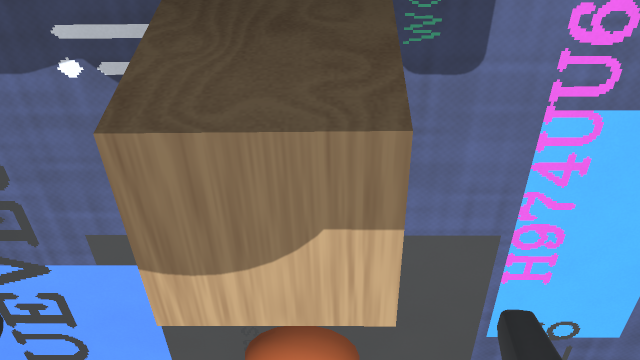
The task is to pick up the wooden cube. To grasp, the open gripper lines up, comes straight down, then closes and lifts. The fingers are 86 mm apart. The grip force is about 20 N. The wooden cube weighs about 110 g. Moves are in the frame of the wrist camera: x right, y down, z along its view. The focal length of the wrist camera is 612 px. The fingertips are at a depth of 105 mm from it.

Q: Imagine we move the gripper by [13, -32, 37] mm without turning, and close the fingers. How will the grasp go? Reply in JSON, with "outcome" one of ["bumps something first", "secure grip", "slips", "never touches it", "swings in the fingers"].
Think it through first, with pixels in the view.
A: Open fingertips: [137, 144] and [506, 146]
Their height above the table: 30 mm
Way in: clear.
The fingers overlap it by 27 mm from their tips.
Width at the pads: 56 mm
Once gripped, the pads press on it head-on.
Weight: about 110 g
Center of mass: [275, 157], 5 mm horizontally from the middle of where it's gripped
The pads can hold that.
Answer: {"outcome": "secure grip"}
